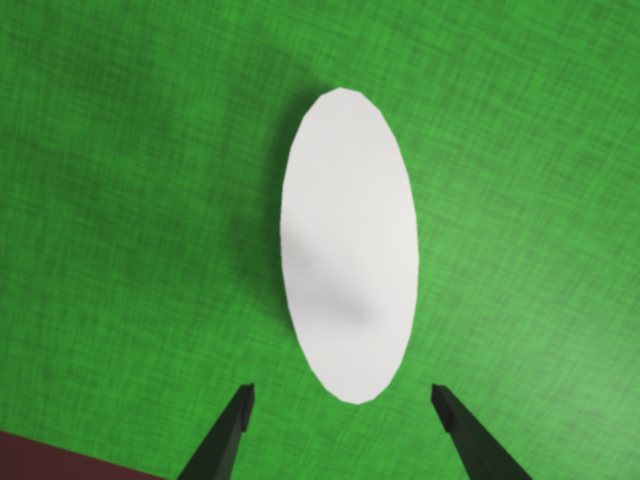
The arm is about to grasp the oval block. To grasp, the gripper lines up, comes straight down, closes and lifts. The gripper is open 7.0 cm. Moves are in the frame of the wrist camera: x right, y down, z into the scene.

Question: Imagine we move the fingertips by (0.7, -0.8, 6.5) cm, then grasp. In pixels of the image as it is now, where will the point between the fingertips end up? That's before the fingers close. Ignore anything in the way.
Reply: (347, 326)

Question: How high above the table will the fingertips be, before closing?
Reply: 1.6 cm

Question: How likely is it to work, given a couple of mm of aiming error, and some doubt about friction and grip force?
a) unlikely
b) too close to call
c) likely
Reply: c
